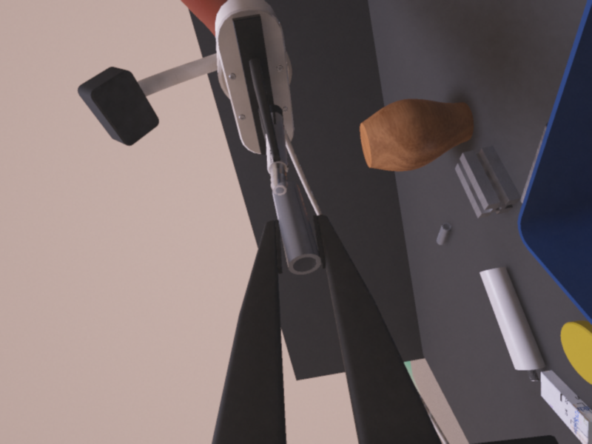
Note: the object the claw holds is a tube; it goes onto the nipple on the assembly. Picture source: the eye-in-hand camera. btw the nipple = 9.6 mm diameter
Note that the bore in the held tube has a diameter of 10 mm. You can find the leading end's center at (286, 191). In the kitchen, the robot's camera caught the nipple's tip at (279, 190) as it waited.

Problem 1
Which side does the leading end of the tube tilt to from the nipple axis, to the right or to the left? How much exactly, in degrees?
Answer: Left, 6°
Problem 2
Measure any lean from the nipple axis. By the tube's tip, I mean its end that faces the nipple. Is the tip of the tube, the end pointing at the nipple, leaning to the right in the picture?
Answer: No
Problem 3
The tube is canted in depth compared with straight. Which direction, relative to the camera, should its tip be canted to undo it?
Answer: Toward the camera
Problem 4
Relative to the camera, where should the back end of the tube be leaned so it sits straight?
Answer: Away from the camera
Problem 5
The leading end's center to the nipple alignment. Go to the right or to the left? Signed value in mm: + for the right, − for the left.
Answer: -3.2
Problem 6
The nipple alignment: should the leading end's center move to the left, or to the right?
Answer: Left
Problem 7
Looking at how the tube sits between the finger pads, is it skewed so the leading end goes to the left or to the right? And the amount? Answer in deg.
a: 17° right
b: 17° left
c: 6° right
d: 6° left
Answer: d
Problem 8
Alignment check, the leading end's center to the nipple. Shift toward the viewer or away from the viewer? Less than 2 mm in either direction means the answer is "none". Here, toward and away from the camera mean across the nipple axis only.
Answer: Away
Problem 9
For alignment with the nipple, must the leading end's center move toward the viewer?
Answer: No
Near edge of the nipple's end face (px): (279, 185)
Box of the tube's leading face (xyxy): [272, 180, 299, 201]
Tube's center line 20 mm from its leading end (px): (293, 218)
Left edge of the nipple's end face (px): (273, 190)
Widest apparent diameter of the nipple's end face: 13 px
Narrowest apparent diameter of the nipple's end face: 10 px
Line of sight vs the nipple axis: 43°
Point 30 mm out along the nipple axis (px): (283, 231)
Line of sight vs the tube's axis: 42°
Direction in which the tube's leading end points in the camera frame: [-0.18, -0.70, 0.69]
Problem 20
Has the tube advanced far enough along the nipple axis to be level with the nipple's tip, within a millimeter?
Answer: No
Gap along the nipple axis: 9.9 mm
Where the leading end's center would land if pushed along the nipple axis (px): (284, 178)
